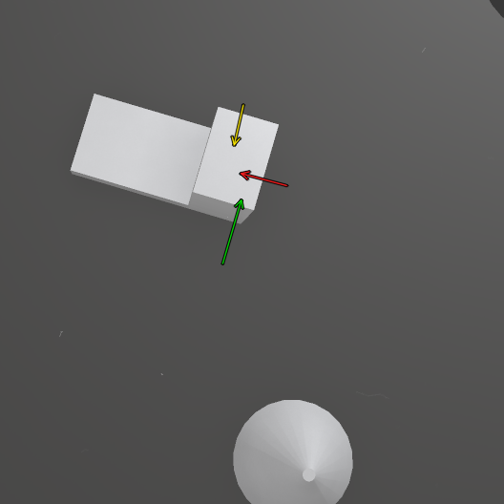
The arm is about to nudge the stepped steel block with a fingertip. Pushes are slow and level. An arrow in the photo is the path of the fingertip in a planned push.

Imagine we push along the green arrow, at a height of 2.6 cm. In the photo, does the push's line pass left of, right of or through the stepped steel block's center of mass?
Right of it

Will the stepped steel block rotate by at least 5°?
Yes
